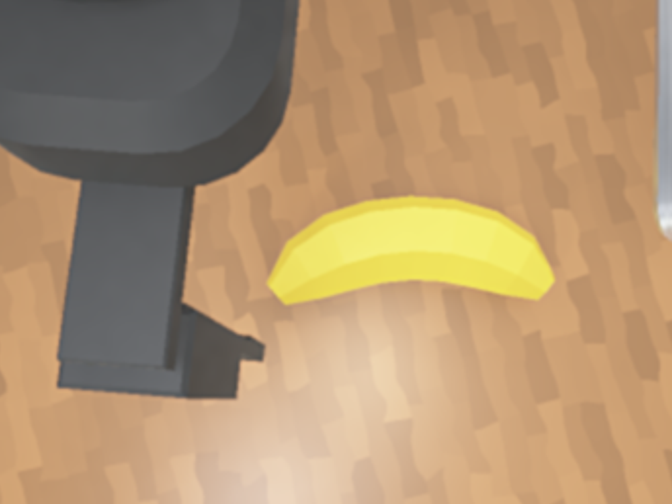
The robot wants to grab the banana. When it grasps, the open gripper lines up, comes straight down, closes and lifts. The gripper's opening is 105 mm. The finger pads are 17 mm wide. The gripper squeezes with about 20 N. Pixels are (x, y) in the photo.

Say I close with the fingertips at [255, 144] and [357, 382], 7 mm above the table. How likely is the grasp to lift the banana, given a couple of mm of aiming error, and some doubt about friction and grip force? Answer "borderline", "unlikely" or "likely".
likely
